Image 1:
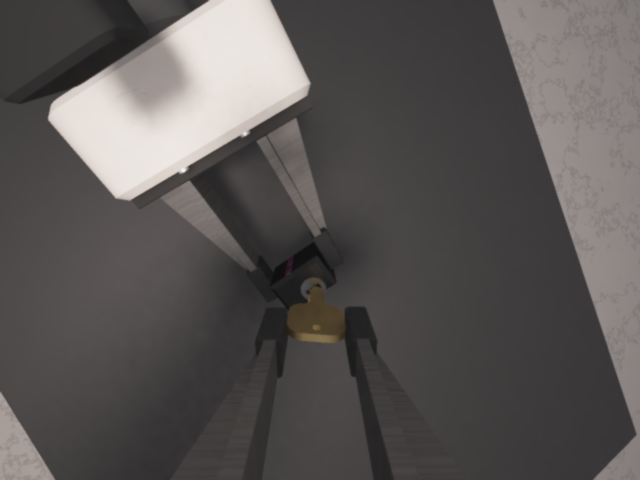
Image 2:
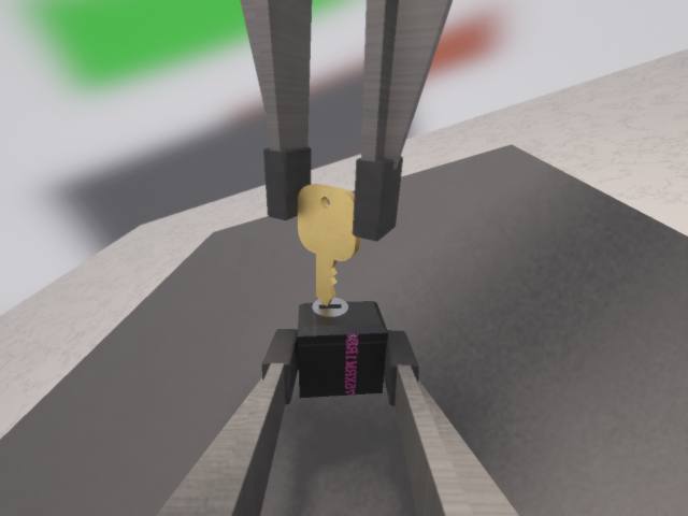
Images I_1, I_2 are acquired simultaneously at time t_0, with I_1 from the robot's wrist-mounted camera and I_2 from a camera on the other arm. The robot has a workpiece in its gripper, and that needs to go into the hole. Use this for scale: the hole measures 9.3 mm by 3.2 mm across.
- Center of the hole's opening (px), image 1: [313, 289]
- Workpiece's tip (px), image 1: [315, 288]
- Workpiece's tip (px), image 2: [326, 303]
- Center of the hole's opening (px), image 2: [330, 306]
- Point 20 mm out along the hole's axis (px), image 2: [330, 262]
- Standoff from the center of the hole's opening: 1.6 mm
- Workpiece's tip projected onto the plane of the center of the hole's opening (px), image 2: [326, 307]
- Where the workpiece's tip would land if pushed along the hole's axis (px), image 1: [315, 287]

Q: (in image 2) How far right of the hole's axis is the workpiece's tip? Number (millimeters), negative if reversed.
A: -1.7

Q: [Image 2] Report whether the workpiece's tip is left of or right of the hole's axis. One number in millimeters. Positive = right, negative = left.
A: -1.7

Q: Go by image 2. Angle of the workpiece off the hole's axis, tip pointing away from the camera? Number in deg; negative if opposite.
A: +2

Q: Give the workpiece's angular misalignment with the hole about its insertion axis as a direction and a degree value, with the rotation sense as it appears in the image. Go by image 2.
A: clockwise 40 deg

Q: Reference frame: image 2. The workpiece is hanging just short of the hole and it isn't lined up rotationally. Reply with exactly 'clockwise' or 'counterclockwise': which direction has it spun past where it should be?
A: clockwise

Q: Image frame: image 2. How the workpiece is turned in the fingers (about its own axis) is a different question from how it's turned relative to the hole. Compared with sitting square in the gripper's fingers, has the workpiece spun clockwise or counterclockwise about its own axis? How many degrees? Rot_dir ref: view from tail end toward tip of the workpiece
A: Clockwise, 6°
